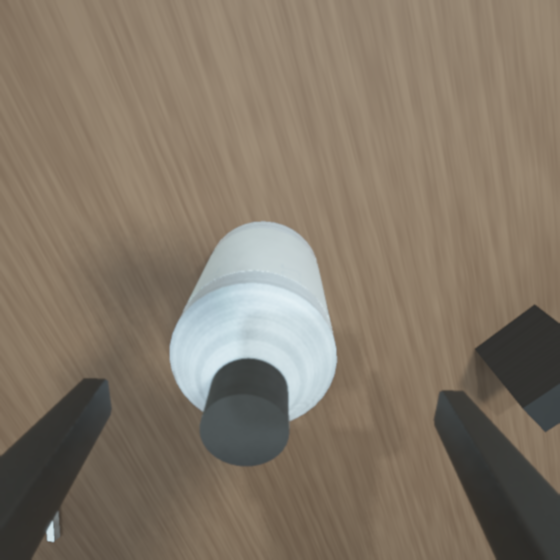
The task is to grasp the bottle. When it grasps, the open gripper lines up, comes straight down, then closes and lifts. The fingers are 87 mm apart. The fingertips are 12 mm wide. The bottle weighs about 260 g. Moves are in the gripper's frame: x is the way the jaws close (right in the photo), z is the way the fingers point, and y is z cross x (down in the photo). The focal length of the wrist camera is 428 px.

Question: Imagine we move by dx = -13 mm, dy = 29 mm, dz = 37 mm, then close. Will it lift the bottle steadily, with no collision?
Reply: Yes

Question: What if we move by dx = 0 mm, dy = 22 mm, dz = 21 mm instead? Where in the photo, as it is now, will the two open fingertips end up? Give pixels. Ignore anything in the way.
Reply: [141, 411] and [404, 420]

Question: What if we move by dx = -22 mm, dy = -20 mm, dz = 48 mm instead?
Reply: [92, 263] and [337, 271]

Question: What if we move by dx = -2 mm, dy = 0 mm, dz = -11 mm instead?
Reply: [83, 422] and [441, 434]

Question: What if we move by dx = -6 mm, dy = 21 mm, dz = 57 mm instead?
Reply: [153, 352] and [367, 359]

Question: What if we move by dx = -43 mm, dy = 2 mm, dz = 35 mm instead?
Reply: [22, 331] and [276, 340]

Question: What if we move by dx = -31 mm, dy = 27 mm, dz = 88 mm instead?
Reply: [121, 326] and [302, 333]

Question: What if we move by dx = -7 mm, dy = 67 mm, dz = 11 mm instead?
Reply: [123, 534] and [372, 542]
